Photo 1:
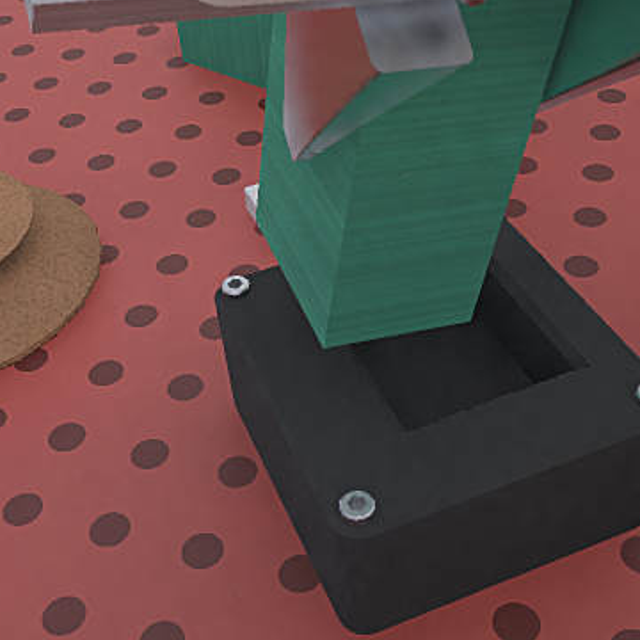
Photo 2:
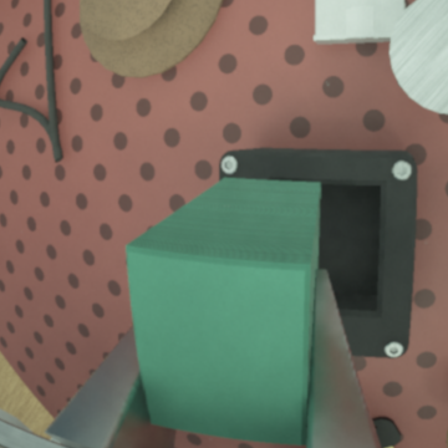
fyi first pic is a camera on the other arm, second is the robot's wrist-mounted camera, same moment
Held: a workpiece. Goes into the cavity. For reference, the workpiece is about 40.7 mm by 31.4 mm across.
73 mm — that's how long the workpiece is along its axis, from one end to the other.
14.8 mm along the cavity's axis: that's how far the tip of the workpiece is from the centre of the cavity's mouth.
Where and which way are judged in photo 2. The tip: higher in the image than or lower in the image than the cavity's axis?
higher
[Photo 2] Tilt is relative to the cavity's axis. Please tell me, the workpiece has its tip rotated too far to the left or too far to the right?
Too far to the left.
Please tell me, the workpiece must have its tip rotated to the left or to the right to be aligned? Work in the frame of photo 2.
To the right.
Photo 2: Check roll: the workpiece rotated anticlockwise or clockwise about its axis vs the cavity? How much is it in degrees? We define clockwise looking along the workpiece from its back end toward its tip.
1° clockwise
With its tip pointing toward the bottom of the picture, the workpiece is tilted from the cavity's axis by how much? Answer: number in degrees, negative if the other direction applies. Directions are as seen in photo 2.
-4
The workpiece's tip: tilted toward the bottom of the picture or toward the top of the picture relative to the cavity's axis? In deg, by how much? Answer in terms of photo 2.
4° up
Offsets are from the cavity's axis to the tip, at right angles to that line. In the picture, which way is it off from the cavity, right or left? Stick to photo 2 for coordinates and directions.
left
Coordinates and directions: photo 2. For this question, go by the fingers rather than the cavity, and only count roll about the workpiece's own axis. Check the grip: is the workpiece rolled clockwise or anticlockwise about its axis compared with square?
clockwise
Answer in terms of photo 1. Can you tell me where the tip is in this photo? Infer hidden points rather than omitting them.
[357, 271]
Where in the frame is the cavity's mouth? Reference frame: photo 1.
[437, 320]
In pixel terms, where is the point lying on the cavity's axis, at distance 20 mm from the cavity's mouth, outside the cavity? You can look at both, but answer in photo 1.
[439, 247]
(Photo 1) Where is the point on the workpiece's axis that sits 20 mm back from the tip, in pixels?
[373, 191]
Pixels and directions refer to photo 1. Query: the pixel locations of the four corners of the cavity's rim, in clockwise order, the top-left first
[313, 283], [463, 234], [577, 362], [405, 424]
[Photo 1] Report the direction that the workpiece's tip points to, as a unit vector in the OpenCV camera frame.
[-0.09, 0.68, 0.72]
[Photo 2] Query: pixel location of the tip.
[271, 239]
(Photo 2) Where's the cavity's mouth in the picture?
[324, 249]
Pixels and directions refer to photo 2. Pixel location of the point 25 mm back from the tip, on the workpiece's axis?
[259, 266]
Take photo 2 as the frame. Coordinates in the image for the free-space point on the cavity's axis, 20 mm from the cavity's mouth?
[313, 266]
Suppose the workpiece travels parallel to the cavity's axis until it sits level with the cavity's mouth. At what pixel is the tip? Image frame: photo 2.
[283, 229]
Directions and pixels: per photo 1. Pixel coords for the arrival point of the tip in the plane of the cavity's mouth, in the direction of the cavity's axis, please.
[360, 323]
